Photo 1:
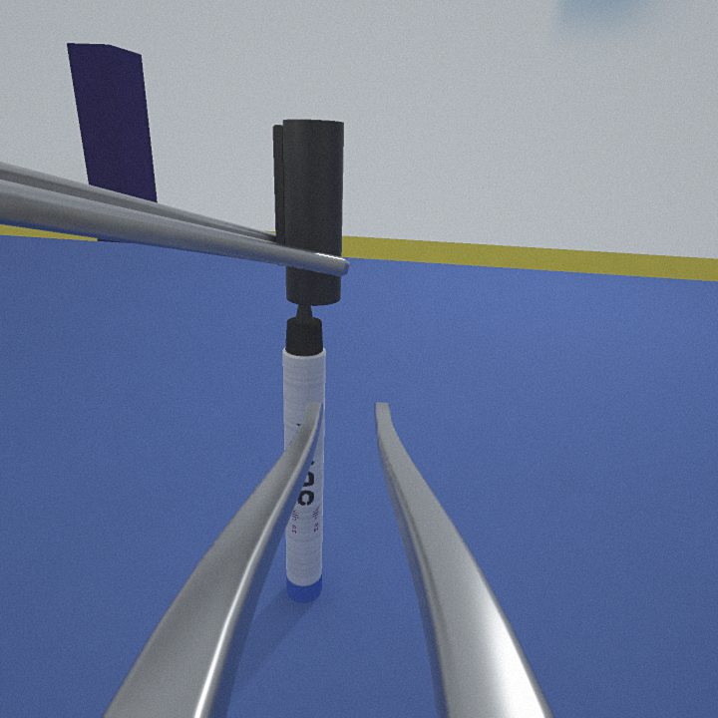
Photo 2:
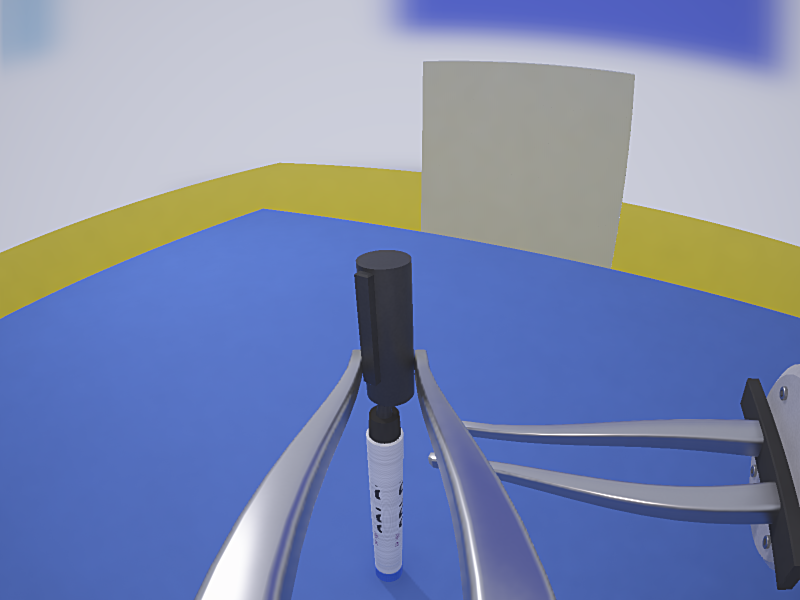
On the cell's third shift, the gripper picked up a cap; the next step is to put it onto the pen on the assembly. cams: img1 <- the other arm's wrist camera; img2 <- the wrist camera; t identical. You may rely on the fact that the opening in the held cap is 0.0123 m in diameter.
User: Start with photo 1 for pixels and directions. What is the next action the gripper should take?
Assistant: Shift the cap 2.6 mm to the left and 1.4 mm away from the viewer. Then slide it straight on.
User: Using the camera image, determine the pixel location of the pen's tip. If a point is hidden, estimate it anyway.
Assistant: (304, 302)
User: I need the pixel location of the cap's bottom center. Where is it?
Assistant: (313, 298)
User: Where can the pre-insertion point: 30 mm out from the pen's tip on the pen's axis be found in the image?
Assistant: (304, 192)
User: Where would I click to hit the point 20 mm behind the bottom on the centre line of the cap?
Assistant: (313, 225)
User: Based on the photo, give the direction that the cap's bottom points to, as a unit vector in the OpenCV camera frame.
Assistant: [-0.03, 0.93, 0.36]
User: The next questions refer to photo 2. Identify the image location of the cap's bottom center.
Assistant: (390, 392)
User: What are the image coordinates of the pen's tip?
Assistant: (383, 399)
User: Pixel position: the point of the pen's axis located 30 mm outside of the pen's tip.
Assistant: (382, 317)
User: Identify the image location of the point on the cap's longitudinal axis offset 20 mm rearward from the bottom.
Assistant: (387, 338)
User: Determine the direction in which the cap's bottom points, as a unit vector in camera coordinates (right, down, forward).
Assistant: [0.04, 0.89, 0.46]
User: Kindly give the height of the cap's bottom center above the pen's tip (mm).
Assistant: 1.6 mm
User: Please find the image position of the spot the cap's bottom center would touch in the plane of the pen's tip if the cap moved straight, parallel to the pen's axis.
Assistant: (390, 396)
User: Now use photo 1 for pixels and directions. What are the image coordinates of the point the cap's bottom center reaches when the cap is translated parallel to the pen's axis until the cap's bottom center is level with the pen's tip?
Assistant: (313, 304)
